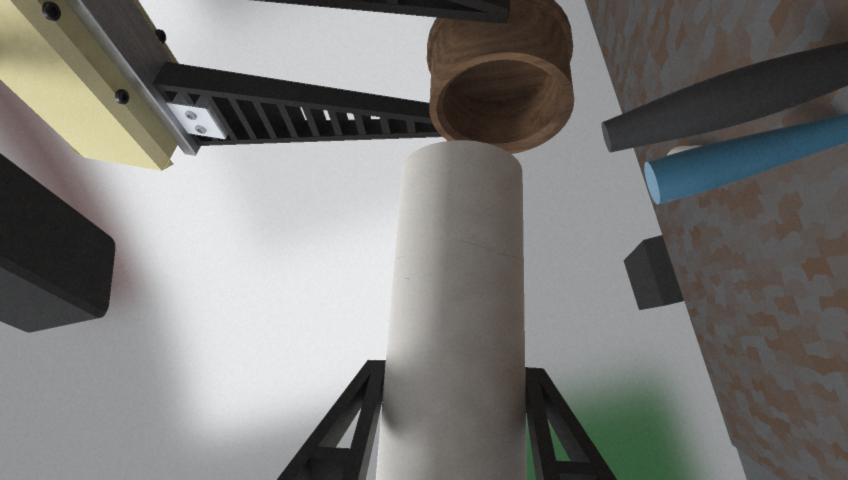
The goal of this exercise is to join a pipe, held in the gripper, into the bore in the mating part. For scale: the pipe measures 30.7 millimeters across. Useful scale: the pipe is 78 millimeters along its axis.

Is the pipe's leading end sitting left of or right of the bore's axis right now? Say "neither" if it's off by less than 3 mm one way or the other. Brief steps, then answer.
Tip at [461, 174], bore at [500, 109]
Gap along the axis ≈ 20.0 mm
Pushed straight in, it lands at [462, 115]
Its miss has a component of 38.4 px left
Scale that way ≈ 3.7 px/mm
Offset = 38.4 / 3.7 = 10.4 mm
Answer: left
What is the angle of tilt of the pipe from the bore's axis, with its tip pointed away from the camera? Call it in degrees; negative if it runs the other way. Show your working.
Tip at [461, 174]
50 mm back along its center line: [454, 372]
If it were straight, that would be at [459, 366]
The difference has a component of 7.3 px away from the camera
At about 1.33 px/mm, that's 7.3 / 1.33 = 5.5 mm
Its back end leans asin(5.5 / 50) = 6° that way, so its tip points toward the camera
Answer: -6
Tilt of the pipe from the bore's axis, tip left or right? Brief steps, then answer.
Tip at [461, 174]
50 mm back along its center line: [454, 372]
If it were straight, that would be at [459, 366]
The difference has a component of 6.5 px left
At about 4.64 px/mm, that's 6.5 / 4.64 = 1.4 mm
Its back end leans asin(1.4 / 50) = 2° that way, so its tip points right
Answer: right
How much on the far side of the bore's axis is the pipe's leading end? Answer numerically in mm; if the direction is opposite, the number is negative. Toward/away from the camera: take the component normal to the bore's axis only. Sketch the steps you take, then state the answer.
Tip at [461, 174], bore at [500, 109]
Gap along the axis ≈ 20.0 mm
Pushed straight in, it lands at [462, 115]
Its miss has a component of 3.9 px away from the camera
Scale that way ≈ 2.6 px/mm
Offset = 3.9 / 2.6 = 1.5 mm
Answer: +1.5
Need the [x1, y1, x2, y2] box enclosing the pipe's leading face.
[402, 140, 522, 202]
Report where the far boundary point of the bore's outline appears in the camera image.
[499, 147]
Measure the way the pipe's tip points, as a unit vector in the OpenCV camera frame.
[0.06, -0.93, 0.38]
